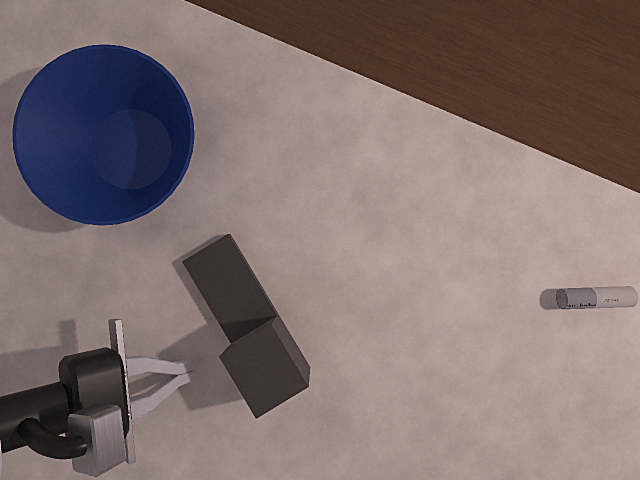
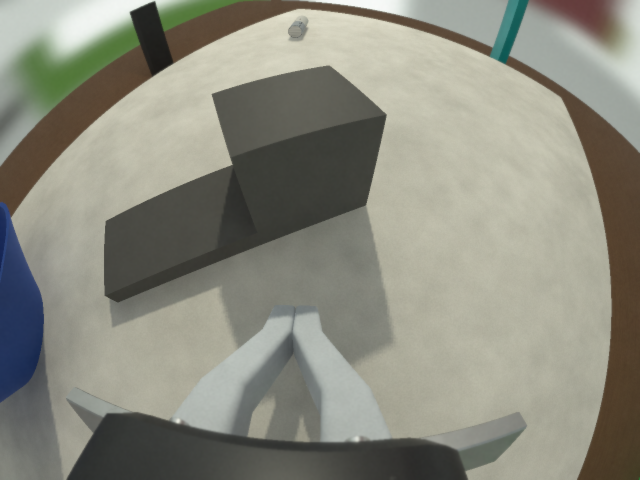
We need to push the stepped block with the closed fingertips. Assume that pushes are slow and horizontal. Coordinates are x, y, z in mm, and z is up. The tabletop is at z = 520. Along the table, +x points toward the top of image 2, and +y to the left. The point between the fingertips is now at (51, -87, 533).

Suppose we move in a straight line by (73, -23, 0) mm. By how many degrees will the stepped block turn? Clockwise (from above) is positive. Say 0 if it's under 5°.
-12

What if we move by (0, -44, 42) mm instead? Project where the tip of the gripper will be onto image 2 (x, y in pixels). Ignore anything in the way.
(436, 285)
